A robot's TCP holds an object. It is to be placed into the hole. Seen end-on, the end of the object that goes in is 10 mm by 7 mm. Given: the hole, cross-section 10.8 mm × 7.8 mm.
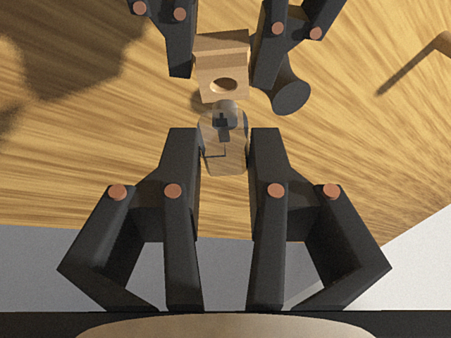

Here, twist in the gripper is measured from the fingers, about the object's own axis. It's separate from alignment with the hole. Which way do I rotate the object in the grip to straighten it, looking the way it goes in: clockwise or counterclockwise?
clockwise
